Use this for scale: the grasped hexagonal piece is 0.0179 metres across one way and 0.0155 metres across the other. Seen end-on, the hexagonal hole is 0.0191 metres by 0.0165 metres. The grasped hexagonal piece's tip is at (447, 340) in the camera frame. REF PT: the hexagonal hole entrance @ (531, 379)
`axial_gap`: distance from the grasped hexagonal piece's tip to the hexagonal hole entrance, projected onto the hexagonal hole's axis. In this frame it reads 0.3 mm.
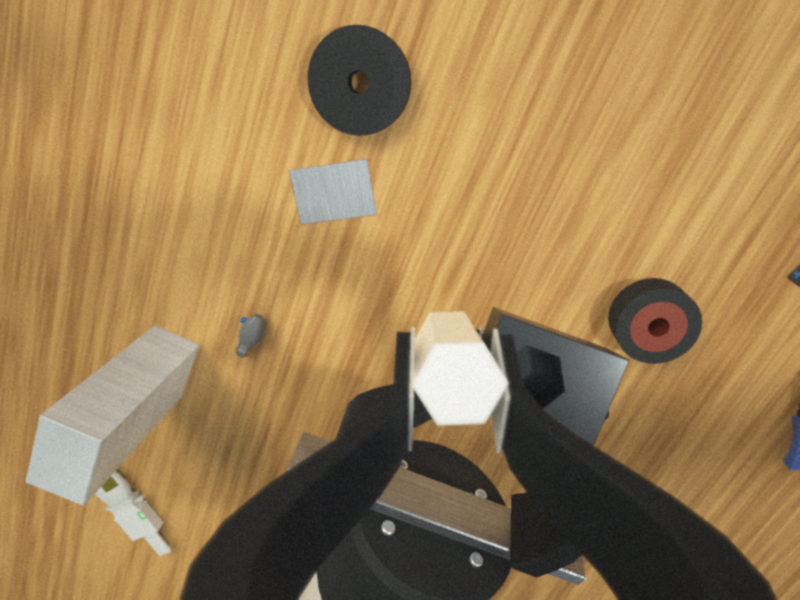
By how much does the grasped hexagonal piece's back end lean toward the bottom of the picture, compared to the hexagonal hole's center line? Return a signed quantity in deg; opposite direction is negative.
1
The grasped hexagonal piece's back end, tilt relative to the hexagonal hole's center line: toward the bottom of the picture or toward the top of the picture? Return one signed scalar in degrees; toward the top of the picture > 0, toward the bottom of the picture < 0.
-1
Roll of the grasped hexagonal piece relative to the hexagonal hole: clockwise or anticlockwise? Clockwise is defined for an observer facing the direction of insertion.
anticlockwise
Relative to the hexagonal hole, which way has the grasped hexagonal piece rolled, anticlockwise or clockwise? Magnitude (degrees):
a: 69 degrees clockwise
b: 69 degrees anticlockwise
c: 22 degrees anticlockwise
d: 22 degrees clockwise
c
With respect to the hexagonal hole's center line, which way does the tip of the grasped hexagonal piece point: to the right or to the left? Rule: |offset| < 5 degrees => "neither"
neither
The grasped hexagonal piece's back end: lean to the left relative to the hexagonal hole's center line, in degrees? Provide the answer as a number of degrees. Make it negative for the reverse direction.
1
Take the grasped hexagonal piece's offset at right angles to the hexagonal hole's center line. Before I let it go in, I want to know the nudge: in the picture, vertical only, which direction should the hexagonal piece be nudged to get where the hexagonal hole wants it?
Down
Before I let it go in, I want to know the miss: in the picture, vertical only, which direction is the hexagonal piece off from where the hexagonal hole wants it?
Up
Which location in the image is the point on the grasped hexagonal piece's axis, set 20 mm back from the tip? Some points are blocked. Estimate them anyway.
(452, 358)
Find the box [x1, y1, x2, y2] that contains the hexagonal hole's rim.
[499, 346, 564, 412]
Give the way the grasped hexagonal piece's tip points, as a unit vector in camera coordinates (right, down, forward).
[0.01, -0.12, 0.99]
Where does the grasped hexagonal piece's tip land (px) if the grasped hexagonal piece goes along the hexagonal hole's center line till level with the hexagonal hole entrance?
(447, 340)
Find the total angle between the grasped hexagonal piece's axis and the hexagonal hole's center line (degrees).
1
